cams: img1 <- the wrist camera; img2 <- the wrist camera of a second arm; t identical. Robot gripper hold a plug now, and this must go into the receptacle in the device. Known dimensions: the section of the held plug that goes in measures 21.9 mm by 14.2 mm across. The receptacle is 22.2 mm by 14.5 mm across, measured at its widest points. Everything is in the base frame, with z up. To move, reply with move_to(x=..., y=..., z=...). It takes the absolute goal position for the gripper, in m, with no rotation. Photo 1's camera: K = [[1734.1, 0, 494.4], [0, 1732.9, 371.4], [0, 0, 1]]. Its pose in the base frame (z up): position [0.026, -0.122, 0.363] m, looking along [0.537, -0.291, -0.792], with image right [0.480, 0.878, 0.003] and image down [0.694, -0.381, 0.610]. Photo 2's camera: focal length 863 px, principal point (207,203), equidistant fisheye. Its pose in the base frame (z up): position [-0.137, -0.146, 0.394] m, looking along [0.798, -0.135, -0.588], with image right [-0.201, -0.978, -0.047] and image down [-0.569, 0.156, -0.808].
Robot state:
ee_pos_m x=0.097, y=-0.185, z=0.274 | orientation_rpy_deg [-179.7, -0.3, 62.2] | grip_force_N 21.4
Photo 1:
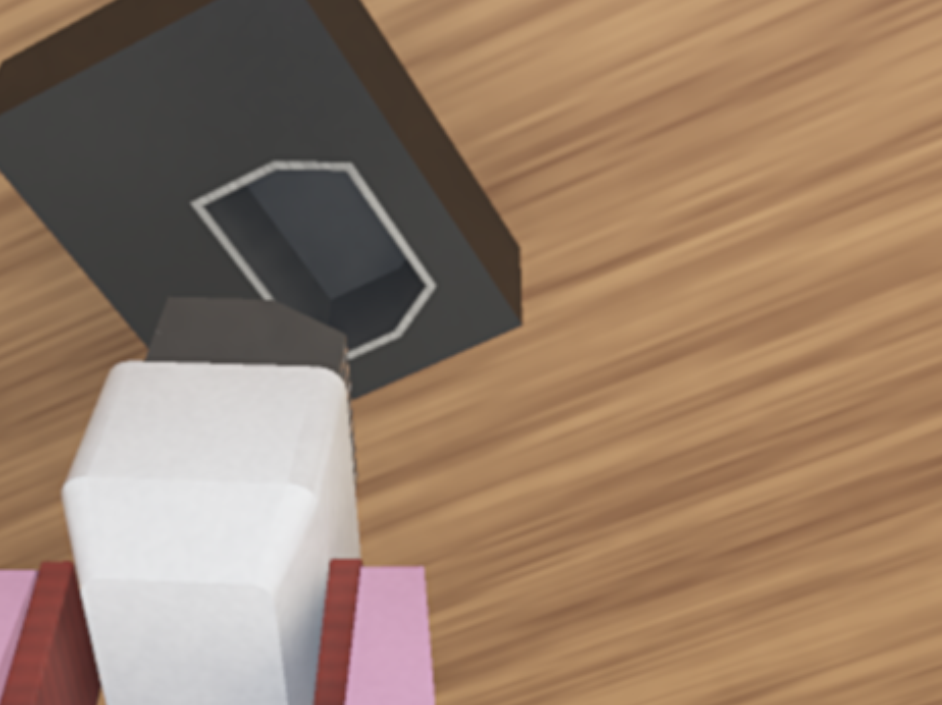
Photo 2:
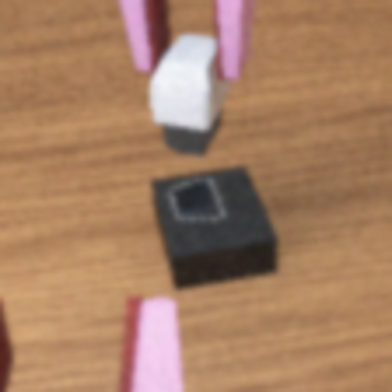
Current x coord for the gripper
0.097

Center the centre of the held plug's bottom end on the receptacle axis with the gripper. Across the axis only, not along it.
move_to(x=0.103, y=-0.186, z=0.274)

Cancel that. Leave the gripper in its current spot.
move_to(x=0.097, y=-0.185, z=0.274)
